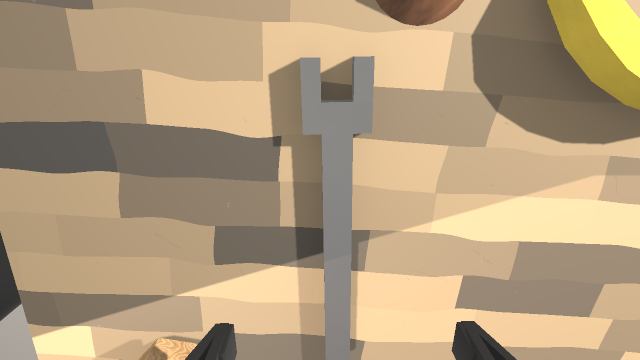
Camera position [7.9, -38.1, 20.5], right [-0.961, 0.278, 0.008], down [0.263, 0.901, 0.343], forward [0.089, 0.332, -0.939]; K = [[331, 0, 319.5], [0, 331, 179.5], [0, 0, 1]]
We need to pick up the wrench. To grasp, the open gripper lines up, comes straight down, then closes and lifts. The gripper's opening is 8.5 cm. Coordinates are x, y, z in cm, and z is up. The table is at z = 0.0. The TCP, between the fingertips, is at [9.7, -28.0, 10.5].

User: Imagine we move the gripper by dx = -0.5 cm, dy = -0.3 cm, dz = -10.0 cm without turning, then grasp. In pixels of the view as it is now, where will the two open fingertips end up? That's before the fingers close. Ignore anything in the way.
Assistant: [275, 215] and [402, 214]

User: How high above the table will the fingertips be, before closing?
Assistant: 0.5 cm

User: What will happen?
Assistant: It's held firmly, and lifts cleanly.

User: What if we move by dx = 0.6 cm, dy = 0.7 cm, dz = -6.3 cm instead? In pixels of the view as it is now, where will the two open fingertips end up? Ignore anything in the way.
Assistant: [255, 263] and [403, 261]

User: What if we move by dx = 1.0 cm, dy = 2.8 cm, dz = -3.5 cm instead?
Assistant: [253, 330] and [417, 328]

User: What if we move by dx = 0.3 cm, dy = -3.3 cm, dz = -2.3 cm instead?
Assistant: [212, 238] and [413, 237]

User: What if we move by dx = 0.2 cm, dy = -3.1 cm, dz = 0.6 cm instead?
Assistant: [192, 284] and [440, 282]

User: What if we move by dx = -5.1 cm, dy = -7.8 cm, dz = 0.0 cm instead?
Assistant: [302, 104] and [587, 103]

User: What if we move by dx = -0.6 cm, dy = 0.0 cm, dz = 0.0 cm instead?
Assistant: [249, 334] and [468, 332]

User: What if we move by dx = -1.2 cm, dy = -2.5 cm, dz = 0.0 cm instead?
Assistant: [241, 278] and [476, 276]
